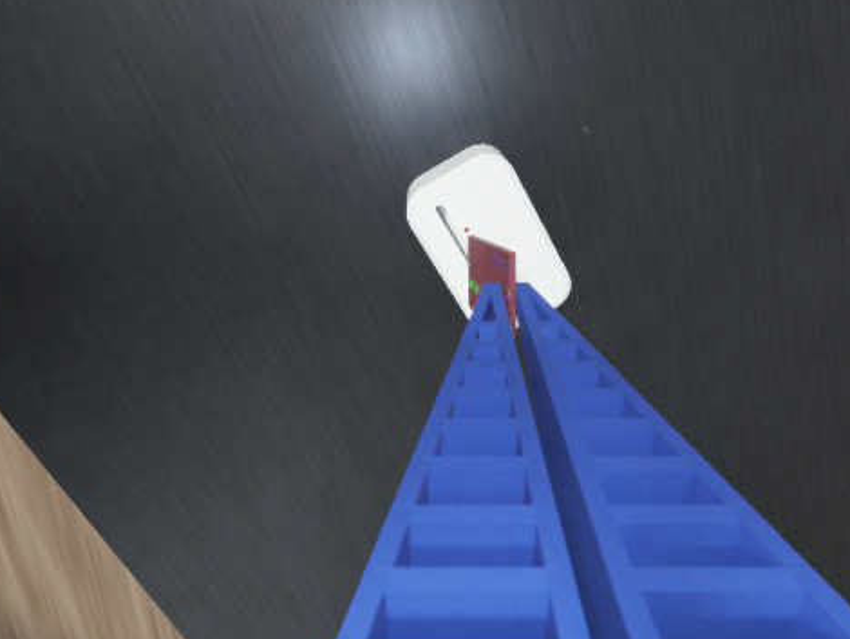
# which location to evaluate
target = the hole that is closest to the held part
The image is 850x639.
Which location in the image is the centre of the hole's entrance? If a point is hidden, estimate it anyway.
(455,235)
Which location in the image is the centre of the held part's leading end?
(470,271)
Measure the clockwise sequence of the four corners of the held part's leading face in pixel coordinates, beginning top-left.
(466,235), (473,234), (474,307), (468,308)
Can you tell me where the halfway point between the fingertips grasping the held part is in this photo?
(506,289)
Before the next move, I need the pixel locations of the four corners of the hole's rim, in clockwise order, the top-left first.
(434,207), (441,203), (476,262), (469,266)
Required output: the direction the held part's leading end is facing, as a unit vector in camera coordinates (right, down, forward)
[-0.32, -0.22, 0.92]
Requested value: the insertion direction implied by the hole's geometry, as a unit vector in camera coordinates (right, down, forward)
[-0.06, -0.38, 0.92]
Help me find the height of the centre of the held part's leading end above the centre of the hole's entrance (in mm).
18 mm
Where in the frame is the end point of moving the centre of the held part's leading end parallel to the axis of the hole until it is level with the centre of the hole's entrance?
(466,253)
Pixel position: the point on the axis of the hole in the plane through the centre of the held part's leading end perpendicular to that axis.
(459,253)
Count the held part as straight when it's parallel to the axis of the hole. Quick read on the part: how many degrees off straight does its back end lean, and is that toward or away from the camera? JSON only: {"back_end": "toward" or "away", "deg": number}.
{"back_end": "toward", "deg": 5}
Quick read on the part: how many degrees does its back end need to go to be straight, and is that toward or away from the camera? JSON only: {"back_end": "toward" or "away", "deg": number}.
{"back_end": "away", "deg": 5}
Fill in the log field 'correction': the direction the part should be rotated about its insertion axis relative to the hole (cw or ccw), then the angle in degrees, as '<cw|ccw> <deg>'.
ccw 30
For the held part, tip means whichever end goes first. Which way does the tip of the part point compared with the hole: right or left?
Left
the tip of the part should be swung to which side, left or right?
right
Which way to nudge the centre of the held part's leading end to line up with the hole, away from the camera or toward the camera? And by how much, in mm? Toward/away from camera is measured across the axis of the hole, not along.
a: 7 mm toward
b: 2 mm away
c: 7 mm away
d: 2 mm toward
a
